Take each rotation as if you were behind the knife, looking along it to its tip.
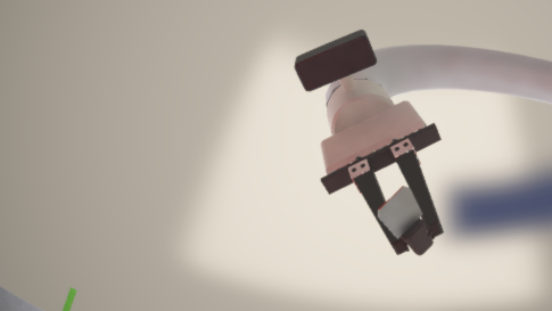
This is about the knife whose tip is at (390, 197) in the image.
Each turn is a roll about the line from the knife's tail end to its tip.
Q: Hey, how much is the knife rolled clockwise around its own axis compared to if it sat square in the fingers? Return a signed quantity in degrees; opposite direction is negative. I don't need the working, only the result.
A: 19
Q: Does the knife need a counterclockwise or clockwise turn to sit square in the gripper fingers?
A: Counterclockwise
